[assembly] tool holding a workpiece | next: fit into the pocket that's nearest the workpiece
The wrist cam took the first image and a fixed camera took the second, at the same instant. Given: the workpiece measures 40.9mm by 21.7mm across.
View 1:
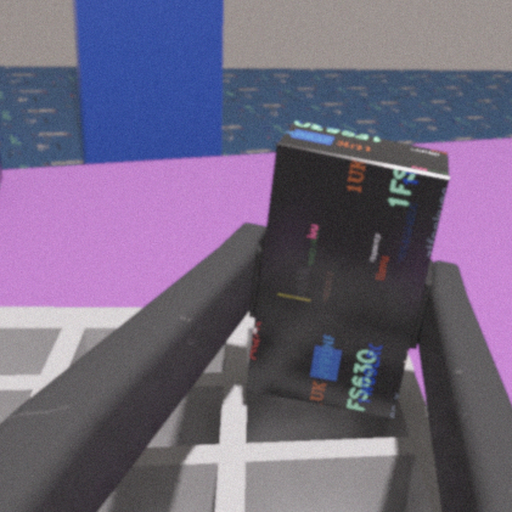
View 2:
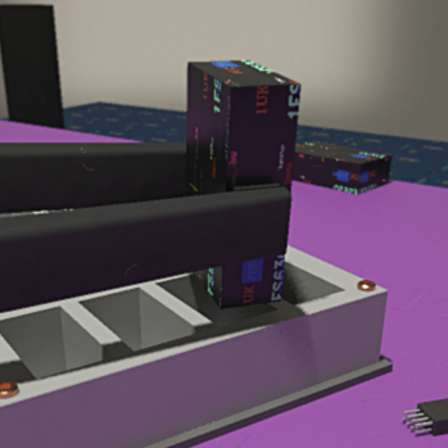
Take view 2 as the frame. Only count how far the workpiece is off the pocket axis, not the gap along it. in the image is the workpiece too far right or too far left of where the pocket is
too far right

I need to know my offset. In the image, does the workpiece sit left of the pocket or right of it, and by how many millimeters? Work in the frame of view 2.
Right of it, 5.7 mm

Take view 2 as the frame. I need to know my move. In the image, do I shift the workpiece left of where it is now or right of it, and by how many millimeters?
Left of it, 5.7 mm

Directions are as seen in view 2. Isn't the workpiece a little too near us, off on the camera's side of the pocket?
No

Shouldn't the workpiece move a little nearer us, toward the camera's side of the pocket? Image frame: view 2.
Yes

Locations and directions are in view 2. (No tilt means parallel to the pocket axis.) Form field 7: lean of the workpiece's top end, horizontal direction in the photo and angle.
Right, 2°

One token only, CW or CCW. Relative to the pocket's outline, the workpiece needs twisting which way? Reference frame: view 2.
CCW

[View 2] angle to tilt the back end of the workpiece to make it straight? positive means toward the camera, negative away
-4°

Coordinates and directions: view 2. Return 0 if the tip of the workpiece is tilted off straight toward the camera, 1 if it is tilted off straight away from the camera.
1
